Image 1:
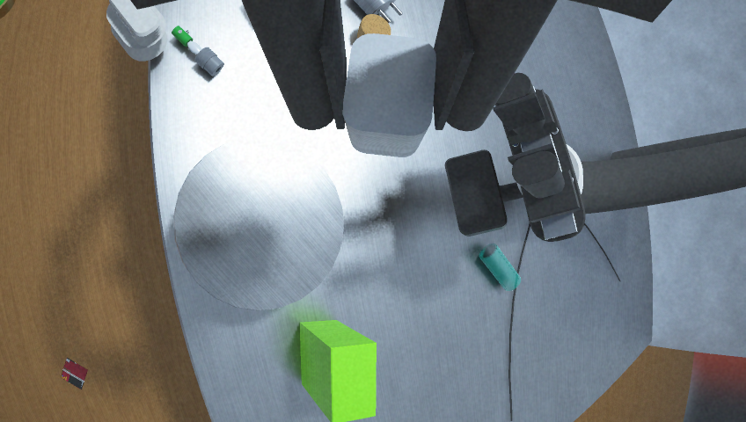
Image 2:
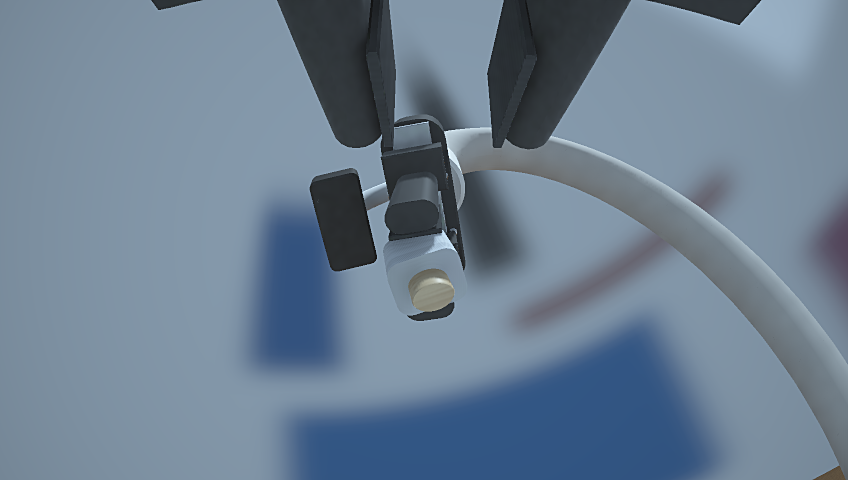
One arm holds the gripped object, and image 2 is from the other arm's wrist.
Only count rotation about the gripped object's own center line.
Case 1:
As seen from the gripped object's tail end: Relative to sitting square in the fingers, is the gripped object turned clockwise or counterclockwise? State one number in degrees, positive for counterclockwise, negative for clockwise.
-6
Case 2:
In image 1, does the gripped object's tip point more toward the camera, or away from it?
away
